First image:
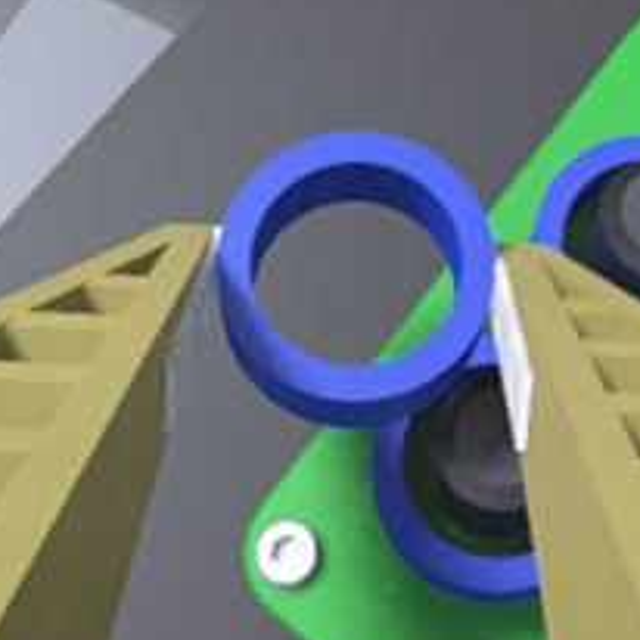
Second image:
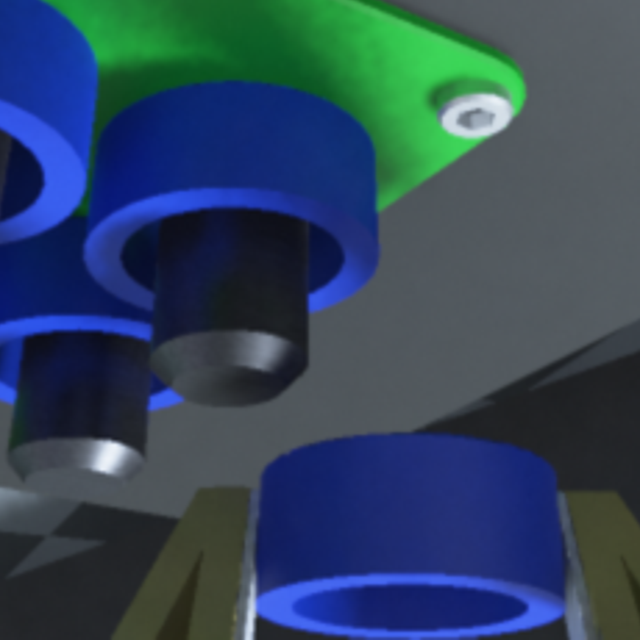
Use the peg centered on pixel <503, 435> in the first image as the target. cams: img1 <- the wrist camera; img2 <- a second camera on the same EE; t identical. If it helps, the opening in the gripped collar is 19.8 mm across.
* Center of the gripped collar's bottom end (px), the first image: (354, 296)
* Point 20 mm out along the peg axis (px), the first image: (517, 388)
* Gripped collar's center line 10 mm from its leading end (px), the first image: (356, 262)
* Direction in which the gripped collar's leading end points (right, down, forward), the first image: [-0.07, 0.49, 0.87]
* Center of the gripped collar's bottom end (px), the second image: (407, 477)
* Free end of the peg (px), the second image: (228, 387)
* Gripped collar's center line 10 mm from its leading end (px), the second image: (409, 600)
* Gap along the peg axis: 3.9 mm
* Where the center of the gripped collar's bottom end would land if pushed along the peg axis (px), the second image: (405, 433)
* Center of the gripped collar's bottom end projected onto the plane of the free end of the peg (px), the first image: (355, 307)
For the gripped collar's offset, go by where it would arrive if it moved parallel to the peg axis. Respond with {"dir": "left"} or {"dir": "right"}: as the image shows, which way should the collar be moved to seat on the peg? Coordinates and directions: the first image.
{"dir": "right"}
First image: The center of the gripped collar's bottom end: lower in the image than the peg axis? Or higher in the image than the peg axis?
Higher
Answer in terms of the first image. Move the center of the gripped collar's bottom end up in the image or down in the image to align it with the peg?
Down
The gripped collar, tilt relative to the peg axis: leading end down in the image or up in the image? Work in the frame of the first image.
Down
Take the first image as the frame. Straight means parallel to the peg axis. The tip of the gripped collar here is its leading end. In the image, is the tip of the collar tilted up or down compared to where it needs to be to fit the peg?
down
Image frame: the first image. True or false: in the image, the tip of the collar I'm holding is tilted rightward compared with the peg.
False
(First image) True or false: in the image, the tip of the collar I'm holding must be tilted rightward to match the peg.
True
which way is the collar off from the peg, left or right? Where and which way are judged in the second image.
right
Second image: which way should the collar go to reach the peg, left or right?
left
